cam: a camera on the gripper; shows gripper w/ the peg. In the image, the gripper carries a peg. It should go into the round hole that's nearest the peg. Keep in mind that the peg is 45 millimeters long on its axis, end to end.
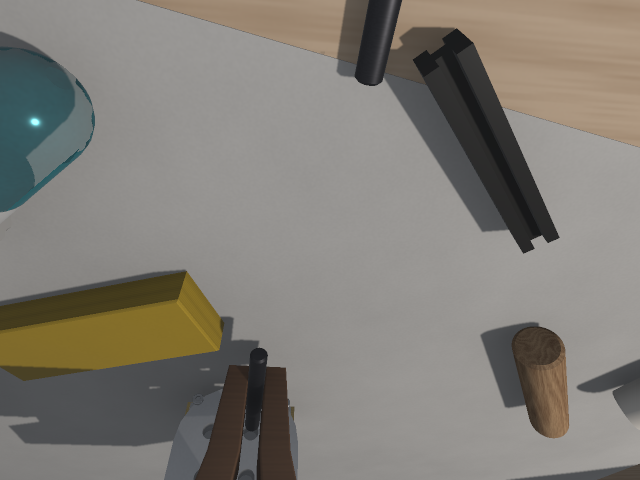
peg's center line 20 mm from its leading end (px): (254, 396)
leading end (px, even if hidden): (252, 424)
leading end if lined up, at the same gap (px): (252, 424)

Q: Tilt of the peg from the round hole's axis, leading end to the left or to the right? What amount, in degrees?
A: 2 degrees right

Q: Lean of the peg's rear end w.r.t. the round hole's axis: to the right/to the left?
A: left

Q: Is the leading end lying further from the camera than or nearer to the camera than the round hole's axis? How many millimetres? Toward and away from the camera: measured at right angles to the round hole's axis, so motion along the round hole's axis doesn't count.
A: 0.0 mm
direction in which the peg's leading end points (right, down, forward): [-0.16, 0.78, 0.61]

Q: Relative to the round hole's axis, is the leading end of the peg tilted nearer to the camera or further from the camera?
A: nearer

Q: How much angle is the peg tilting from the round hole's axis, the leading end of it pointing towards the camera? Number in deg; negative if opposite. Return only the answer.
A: 4
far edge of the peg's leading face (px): (253, 419)
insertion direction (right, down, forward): [-0.19, 0.74, 0.65]
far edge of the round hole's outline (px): (252, 424)
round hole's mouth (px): (250, 432)
